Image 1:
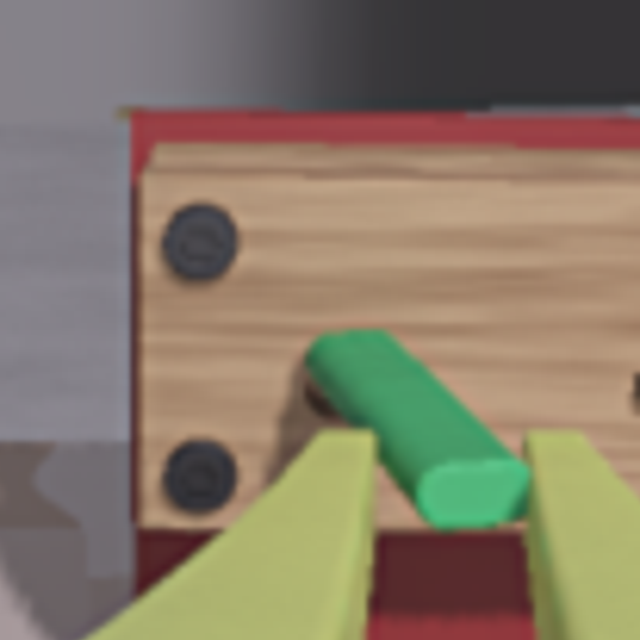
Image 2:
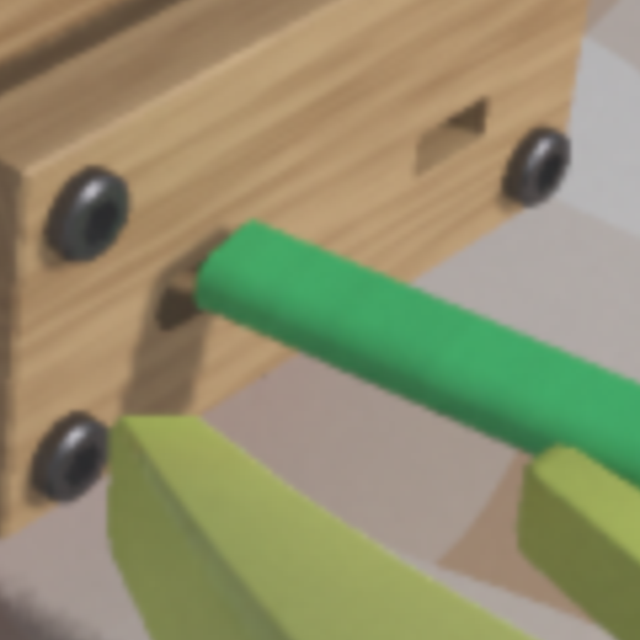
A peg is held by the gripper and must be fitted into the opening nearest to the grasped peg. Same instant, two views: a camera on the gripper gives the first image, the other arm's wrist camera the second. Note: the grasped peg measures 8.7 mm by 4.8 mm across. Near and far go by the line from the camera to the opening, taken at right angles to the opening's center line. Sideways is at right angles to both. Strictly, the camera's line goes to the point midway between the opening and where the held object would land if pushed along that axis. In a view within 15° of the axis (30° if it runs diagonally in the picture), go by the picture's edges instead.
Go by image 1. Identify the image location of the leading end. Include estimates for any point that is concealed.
(353, 355)

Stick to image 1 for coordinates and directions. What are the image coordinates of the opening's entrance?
(354, 392)

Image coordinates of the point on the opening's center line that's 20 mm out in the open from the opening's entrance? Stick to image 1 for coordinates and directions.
(363, 453)

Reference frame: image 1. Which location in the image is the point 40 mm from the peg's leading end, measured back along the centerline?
(470, 488)

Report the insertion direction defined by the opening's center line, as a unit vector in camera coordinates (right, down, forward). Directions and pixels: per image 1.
[-0.08, -0.14, 0.99]

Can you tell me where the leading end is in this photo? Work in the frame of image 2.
(223, 261)

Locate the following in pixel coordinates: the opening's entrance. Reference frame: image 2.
(197, 289)

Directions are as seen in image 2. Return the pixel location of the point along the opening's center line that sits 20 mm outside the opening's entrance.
(420, 422)

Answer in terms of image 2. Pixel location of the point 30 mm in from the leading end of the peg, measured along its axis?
(617, 433)

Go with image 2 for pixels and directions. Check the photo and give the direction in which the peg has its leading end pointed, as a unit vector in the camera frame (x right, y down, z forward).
[-0.77, -0.34, 0.55]

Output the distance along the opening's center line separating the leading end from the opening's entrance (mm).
2.2 mm

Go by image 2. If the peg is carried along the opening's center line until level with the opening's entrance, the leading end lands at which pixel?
(199, 247)

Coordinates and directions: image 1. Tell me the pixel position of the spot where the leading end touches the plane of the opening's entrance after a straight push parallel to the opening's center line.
(352, 350)

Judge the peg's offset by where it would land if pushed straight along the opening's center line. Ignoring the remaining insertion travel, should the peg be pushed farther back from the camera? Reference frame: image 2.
Yes.

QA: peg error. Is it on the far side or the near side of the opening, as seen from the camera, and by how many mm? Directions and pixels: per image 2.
Near side, 2.9 mm

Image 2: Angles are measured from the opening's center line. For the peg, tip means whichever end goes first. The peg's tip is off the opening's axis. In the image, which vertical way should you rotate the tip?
Up

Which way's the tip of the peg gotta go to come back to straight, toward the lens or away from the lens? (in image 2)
Away

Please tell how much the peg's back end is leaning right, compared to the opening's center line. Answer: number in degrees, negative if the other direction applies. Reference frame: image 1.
10

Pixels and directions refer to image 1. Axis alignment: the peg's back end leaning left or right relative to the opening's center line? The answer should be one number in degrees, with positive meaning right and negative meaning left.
10
